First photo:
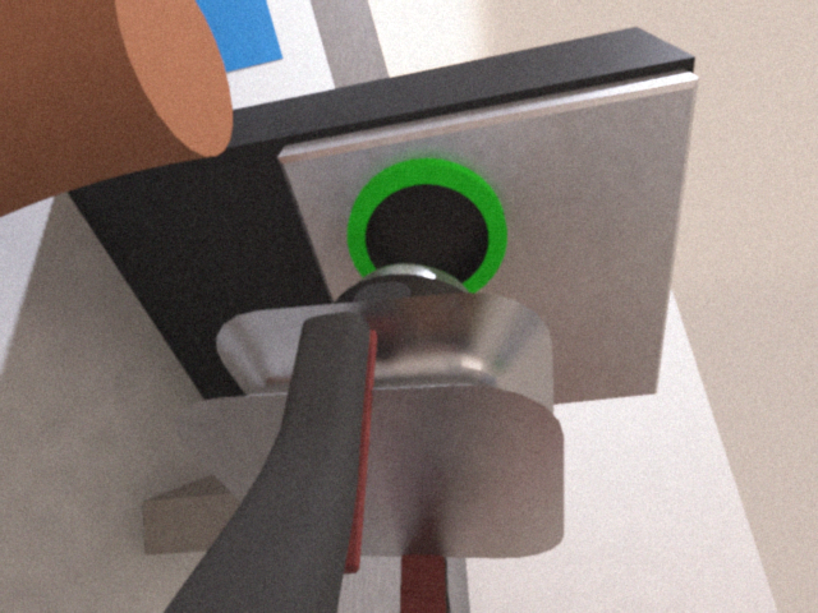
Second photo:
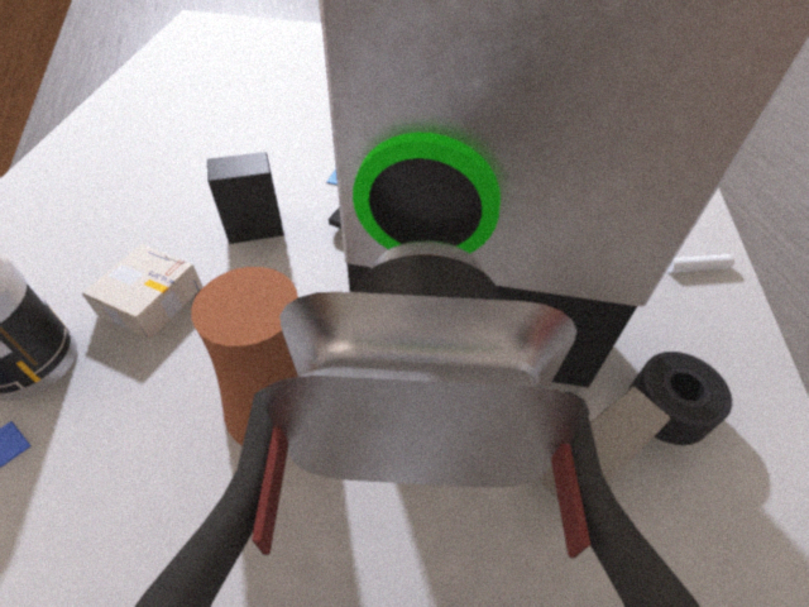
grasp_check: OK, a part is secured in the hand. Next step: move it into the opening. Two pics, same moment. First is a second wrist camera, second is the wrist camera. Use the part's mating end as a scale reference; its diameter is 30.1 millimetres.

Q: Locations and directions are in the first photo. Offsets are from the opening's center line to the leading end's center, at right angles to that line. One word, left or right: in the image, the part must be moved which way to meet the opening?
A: right
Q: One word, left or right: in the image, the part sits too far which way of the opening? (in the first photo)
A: left
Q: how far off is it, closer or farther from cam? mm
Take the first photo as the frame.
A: farther, 5 mm
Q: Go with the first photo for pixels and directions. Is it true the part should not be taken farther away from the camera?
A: Yes
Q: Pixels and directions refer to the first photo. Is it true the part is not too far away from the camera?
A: No
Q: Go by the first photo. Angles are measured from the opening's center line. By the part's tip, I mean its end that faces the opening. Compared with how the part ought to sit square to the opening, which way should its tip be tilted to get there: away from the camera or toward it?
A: Away from the camera
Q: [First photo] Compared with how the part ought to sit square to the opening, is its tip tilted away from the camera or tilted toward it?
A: Toward it
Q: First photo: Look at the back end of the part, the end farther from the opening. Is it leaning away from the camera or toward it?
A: Away
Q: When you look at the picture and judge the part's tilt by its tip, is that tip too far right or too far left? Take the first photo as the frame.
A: The tip is too far right.
